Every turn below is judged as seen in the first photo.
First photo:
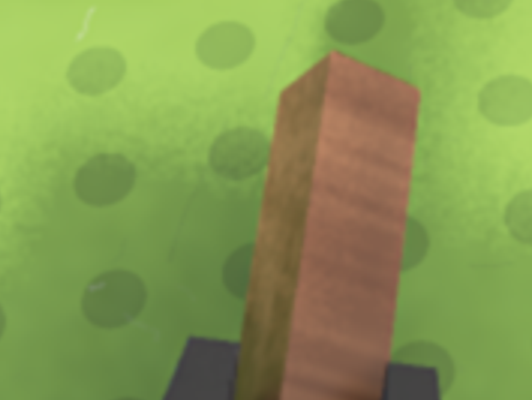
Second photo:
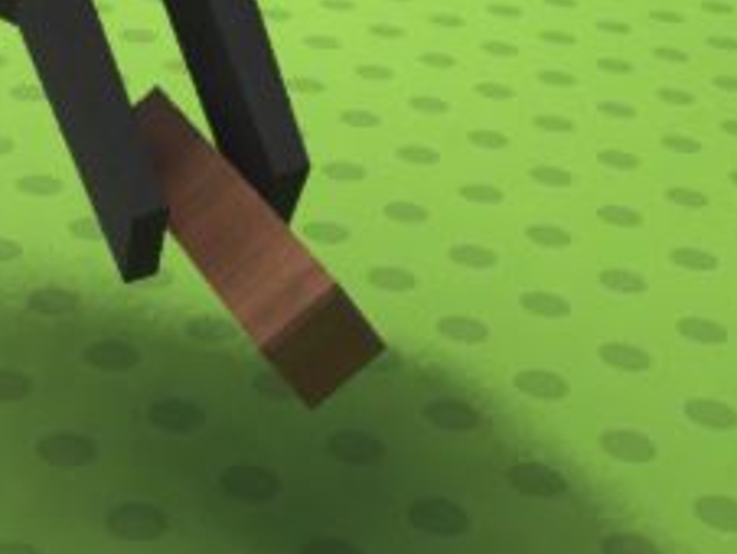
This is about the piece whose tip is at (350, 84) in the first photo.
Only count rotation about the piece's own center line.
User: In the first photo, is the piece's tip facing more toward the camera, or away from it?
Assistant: away
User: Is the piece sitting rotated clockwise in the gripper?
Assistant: yes
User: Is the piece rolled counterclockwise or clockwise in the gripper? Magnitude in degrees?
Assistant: 27.5 deg clockwise
